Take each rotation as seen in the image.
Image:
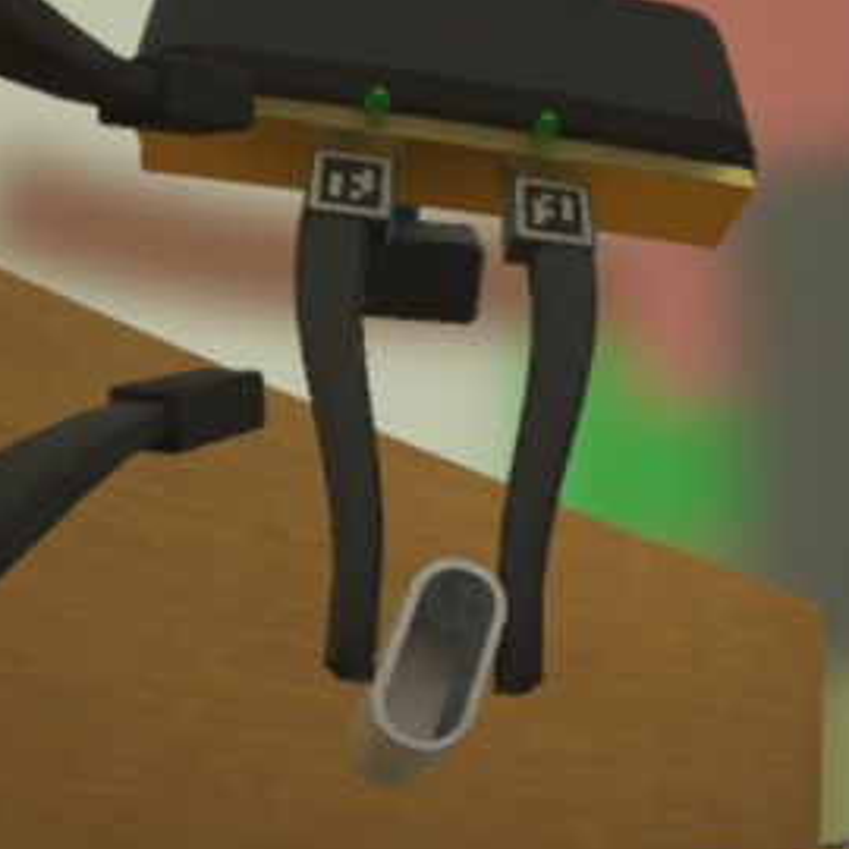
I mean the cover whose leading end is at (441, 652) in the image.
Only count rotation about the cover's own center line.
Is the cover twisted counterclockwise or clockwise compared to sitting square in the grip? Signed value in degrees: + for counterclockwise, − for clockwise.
-15.1
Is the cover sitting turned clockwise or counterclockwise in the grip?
clockwise
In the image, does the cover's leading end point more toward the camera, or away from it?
toward
